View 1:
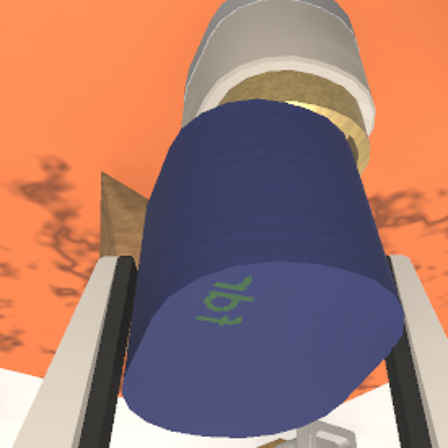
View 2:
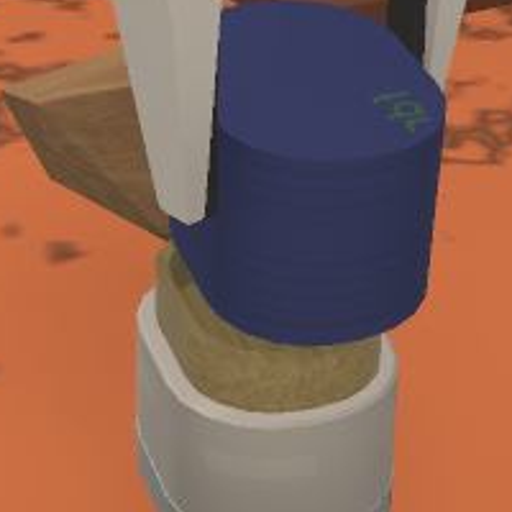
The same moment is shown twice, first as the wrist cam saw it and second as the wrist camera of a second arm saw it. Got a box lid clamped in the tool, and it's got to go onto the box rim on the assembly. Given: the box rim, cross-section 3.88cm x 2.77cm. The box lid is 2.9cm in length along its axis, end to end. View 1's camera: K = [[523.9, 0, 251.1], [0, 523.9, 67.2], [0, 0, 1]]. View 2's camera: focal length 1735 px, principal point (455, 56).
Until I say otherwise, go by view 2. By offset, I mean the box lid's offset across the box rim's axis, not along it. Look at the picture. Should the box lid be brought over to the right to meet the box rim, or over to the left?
left
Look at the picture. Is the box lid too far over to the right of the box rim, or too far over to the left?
right
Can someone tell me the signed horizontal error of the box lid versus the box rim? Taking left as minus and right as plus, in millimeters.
+4.0 mm
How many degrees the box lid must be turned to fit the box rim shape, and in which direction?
2° clockwise
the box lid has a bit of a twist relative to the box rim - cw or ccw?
ccw
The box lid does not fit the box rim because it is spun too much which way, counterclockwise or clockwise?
counterclockwise
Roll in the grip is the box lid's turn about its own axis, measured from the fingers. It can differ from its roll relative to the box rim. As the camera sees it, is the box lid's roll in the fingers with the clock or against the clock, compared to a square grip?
with the clock
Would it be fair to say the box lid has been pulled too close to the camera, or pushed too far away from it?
pushed
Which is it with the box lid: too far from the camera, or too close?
Too far from the camera, 3.5 mm.
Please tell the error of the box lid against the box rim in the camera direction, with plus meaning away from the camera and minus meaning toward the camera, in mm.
+3.5 mm
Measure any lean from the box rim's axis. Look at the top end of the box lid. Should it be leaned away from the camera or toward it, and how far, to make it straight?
Away from the camera, 5 degrees
